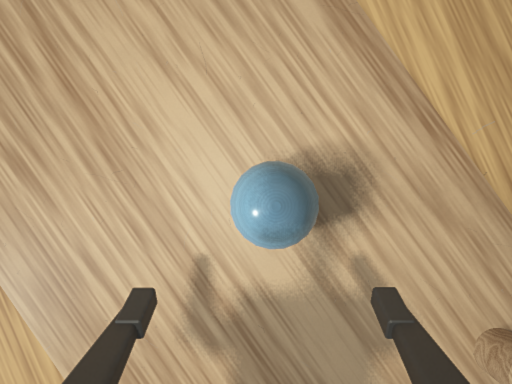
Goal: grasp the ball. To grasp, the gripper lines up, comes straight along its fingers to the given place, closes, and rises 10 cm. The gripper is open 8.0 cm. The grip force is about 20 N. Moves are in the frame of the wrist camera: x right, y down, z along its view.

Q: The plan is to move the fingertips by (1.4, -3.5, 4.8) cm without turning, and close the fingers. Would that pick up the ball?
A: Yes

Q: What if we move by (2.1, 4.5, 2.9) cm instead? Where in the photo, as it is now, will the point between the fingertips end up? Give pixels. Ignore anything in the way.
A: (306, 373)

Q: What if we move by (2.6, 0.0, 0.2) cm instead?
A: (330, 293)
